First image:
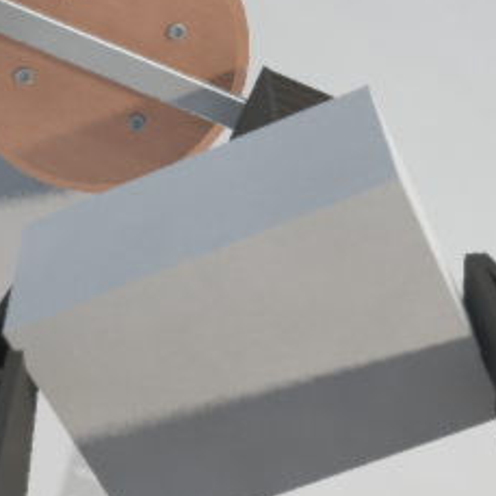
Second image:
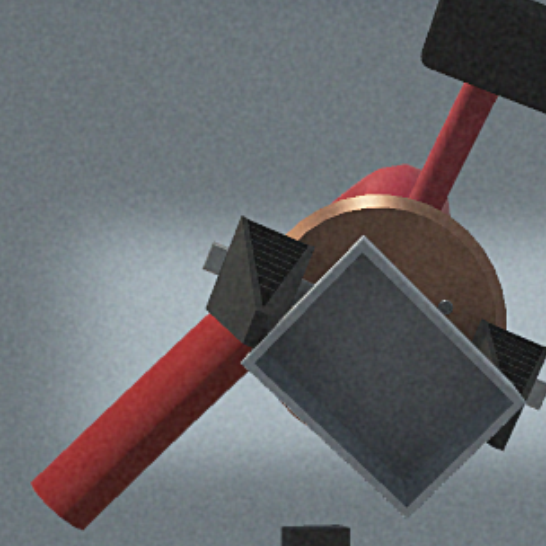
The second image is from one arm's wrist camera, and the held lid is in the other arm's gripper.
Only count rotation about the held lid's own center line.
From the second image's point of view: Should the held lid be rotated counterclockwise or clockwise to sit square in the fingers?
counterclockwise
